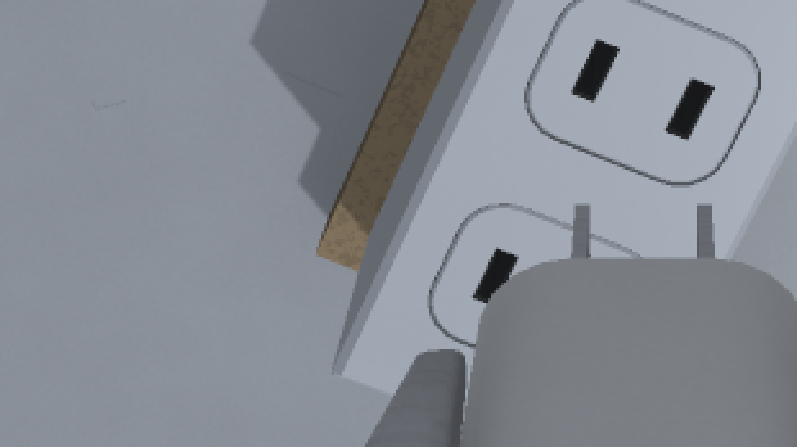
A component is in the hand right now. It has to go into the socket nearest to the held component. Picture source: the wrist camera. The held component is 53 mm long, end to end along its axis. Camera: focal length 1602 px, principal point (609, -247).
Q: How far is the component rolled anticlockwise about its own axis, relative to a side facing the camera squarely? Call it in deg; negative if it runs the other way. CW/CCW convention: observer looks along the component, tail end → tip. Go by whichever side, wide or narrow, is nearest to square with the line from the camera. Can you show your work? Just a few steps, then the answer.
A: Across its tip, its midline runs from (575, 228) to (711, 227)
Square to the camera, that would run from (575, 227) to (711, 228)
So it's rolled about 1° anticlockwise
Final answer: +1
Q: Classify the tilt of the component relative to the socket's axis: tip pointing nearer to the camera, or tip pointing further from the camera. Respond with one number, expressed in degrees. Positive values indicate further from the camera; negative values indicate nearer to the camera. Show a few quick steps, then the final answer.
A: If it were straight, the component would be seen about 32° from end-on
It's seen about 34° from end-on
Its tail end leans 34 - 32 = 2° further from the camera, so its tip points nearer to the camera
Final answer: -2
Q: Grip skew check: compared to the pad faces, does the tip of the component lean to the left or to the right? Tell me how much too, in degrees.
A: 1° right
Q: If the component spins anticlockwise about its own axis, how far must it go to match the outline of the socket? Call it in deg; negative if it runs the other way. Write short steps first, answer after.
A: Across its tip, its midline runs from (575, 228) to (711, 227)
Matched to the socket, that would run from (581, 203) to (704, 252)
So it's rolled about 25° anticlockwise
Final answer: -25
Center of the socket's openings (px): (642, 90)
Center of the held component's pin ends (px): (643, 228)
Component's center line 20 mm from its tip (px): (642, 353)
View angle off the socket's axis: 27°
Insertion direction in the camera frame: [0.01, -0.26, 0.97]
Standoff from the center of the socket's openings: 29.6 mm
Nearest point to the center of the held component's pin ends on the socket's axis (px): (646, 221)
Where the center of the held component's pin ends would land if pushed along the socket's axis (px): (640, 96)
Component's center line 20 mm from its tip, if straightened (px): (646, 345)
